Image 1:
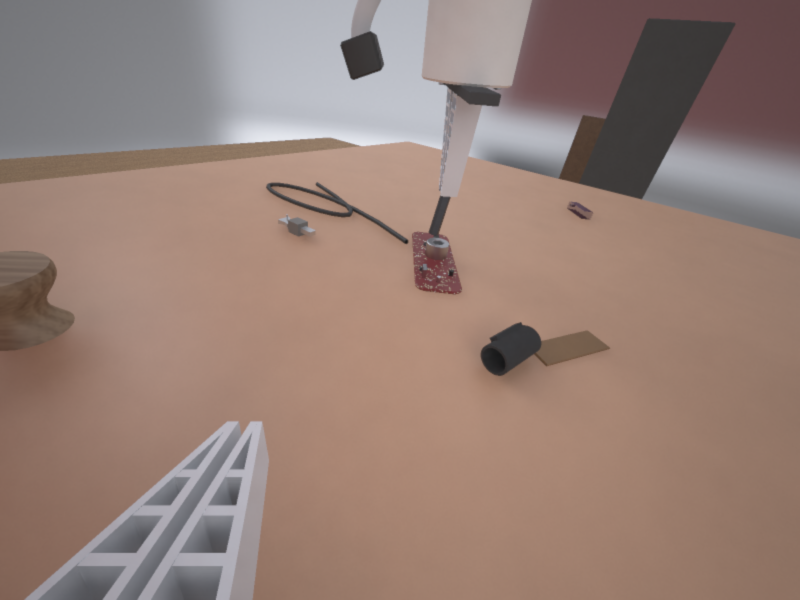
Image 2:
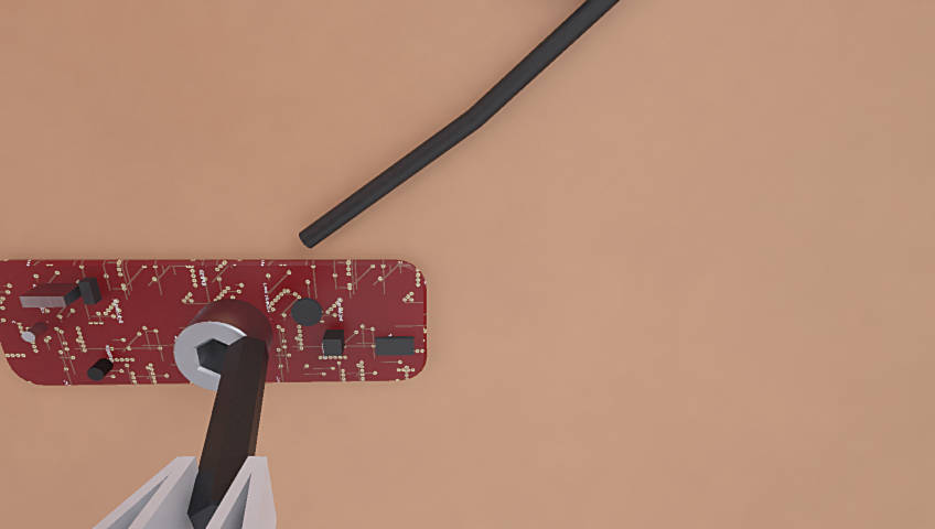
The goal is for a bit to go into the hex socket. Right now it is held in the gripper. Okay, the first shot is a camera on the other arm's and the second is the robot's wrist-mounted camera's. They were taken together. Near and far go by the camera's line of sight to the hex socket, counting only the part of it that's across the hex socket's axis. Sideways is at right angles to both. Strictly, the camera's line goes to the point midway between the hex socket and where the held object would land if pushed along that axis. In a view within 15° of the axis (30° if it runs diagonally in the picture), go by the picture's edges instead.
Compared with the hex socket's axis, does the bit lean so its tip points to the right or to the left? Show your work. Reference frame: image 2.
Tip at (249, 349)
30 mm back along its center line: (228, 456)
If it were straight, that would be at (194, 441)
The difference has a component of 38.0 px to the right
At about 5.74 px/mm, that's 38.0 / 5.74 = 6.6 mm
Its back end leans asin(6.6 / 30) = 13° that way, so its tip points to the left
Answer: left
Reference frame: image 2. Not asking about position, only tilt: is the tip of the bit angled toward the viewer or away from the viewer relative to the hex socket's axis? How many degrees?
toward, 2 degrees
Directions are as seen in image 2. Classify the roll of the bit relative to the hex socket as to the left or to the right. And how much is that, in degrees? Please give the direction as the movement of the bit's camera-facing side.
left, 1 degree
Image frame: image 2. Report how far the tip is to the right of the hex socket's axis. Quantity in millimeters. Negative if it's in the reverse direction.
5.2
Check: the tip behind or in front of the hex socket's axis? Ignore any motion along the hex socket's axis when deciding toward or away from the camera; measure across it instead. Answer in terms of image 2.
in front
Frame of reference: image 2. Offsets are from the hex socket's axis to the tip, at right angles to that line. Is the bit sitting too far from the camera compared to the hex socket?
No
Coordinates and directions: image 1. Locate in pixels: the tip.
(433, 234)
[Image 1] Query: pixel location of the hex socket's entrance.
(438, 242)
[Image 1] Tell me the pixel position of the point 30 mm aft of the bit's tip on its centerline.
(444, 200)
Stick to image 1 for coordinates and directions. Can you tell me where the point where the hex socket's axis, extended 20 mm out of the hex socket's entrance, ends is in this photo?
(442, 220)
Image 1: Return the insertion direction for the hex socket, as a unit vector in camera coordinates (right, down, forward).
[-0.13, 0.82, 0.55]
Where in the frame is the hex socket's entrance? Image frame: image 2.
(216, 358)
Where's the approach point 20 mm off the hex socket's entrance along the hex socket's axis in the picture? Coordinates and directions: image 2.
(178, 413)
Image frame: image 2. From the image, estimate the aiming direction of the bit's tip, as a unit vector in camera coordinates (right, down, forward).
[-0.22, -0.52, 0.83]
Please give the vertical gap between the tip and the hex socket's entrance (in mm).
2.9 mm
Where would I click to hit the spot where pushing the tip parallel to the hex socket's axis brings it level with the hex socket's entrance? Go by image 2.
(253, 343)
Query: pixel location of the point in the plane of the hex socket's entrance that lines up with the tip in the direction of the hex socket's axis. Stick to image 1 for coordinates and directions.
(432, 237)
